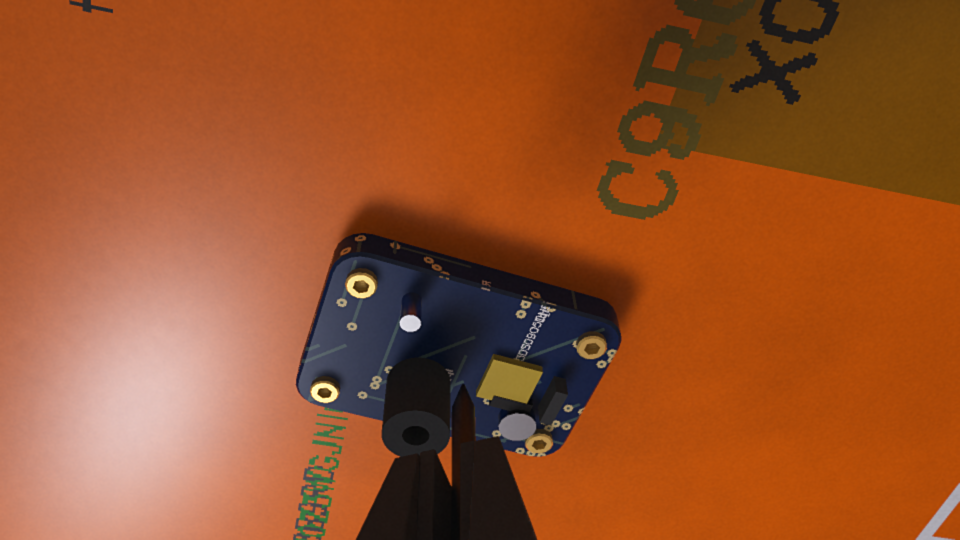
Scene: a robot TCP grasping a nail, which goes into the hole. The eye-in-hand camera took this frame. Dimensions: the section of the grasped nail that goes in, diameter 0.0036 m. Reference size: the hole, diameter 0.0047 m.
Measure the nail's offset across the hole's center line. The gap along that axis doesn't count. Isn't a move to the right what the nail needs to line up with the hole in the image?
No
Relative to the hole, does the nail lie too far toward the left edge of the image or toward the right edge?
It lies too far toward the right edge.
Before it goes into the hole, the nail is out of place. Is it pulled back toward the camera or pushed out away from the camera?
Pulled back
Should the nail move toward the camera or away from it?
away
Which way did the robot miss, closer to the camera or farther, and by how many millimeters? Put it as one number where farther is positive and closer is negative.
-13.6 mm
